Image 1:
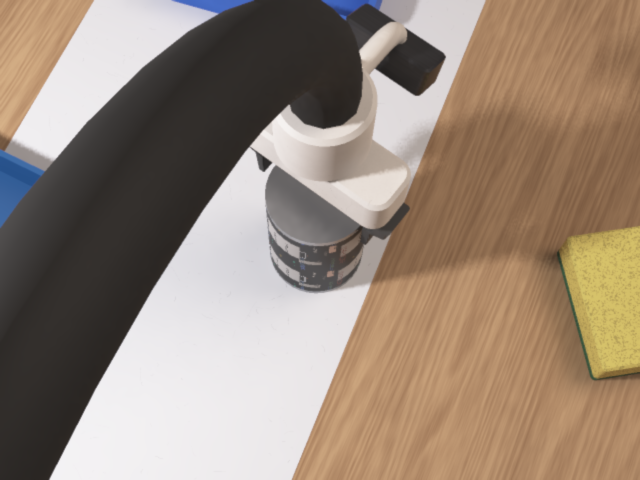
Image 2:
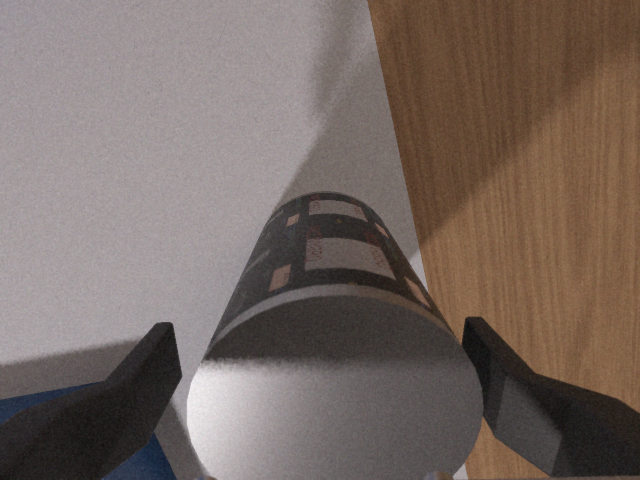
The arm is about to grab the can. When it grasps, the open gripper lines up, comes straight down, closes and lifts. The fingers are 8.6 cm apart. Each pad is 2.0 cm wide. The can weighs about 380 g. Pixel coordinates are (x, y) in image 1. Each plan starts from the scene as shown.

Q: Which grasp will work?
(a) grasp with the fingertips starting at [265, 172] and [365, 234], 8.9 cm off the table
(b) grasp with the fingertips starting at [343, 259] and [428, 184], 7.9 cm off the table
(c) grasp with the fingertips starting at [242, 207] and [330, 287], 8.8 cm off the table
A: (a)
